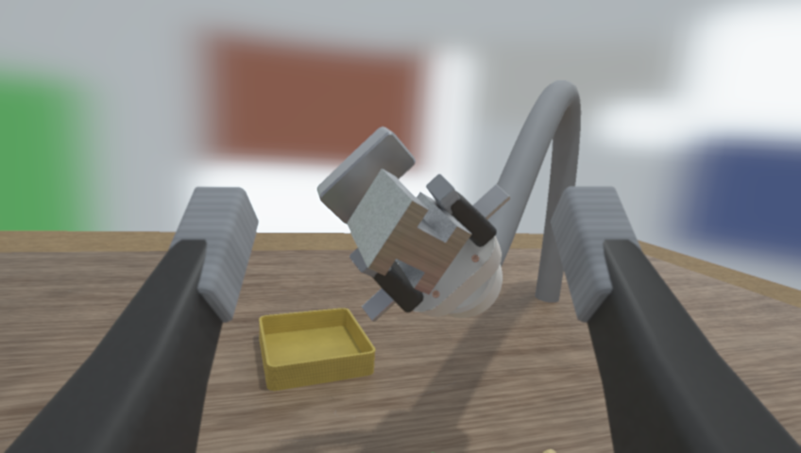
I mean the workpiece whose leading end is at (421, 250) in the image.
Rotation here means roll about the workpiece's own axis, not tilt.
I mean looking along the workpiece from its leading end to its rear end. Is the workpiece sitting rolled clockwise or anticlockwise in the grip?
anticlockwise
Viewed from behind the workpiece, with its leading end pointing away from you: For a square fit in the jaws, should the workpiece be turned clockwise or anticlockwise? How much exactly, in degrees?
16.0° anticlockwise
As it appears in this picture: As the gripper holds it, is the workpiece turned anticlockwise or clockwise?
anticlockwise
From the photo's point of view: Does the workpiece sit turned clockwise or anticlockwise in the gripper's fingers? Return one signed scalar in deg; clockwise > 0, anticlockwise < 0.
-16.0
